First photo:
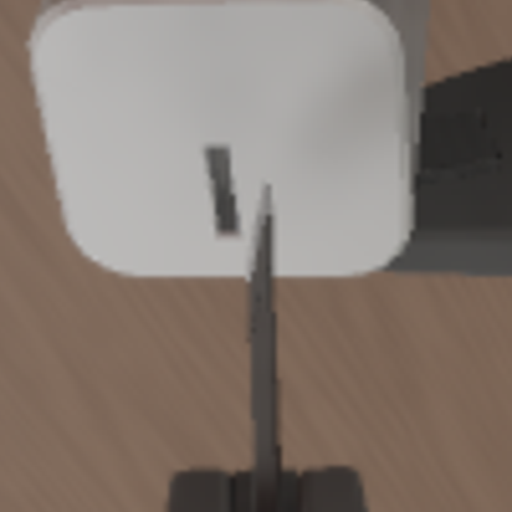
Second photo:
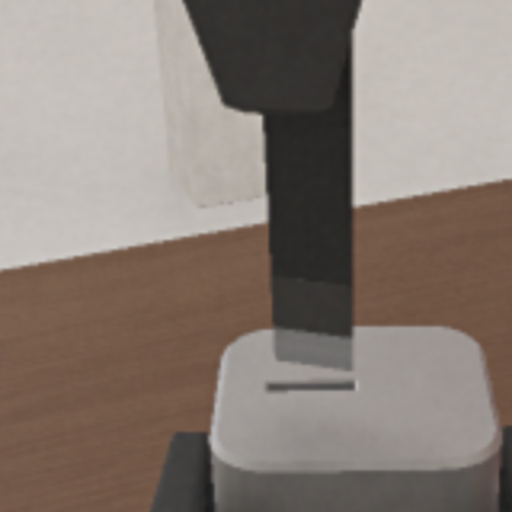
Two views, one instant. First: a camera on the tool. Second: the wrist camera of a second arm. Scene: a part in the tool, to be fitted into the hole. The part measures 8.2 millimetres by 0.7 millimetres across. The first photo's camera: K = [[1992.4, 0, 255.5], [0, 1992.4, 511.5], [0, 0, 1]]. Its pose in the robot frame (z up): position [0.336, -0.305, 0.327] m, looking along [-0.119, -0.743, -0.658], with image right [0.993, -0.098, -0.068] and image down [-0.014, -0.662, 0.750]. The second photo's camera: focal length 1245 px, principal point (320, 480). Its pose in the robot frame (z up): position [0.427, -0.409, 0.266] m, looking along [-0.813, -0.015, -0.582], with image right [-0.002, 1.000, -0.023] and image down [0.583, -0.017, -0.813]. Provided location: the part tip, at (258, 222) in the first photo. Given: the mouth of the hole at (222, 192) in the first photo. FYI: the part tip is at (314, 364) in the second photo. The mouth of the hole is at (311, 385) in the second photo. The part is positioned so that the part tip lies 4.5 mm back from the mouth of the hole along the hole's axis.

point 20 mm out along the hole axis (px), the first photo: (192, 359)
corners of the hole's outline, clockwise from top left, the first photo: (205, 147), (227, 147), (238, 234), (218, 234)
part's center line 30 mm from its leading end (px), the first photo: (267, 492)
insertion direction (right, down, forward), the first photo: [0.11, -0.75, 0.65]
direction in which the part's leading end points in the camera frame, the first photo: [-0.02, -0.74, 0.67]
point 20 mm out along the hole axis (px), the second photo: (305, 205)
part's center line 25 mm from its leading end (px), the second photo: (307, 133)
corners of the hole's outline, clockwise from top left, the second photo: (267, 382), (354, 380), (355, 388), (267, 390)
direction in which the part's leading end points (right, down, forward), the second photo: [0.02, 0.76, 0.65]
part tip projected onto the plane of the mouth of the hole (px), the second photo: (315, 402)
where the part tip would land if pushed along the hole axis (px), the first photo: (264, 187)
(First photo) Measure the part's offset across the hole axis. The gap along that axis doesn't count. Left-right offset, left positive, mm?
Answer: -3 mm
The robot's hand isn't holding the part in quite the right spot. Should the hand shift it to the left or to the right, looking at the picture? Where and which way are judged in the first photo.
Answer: It should shift it to the left.
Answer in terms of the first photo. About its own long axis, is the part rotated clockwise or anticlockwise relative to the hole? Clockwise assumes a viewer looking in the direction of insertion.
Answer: clockwise
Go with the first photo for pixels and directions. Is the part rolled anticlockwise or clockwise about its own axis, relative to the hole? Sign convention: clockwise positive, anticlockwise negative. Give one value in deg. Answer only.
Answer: 16
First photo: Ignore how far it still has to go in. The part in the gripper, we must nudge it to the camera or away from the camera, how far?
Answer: Away from the camera, 1 mm.
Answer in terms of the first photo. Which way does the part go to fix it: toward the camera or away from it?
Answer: Away from the camera, 1 mm.
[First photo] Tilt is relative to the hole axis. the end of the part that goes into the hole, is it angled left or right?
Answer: left
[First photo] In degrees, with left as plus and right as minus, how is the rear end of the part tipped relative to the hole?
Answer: -7°
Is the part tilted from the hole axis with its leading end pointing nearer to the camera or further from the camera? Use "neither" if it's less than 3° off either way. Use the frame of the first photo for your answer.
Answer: neither
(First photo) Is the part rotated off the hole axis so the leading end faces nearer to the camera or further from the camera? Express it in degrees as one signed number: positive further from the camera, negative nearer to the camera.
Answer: 2
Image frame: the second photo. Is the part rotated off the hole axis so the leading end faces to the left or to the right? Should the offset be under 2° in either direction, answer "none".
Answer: none
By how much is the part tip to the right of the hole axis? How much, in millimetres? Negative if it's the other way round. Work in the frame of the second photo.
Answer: 0
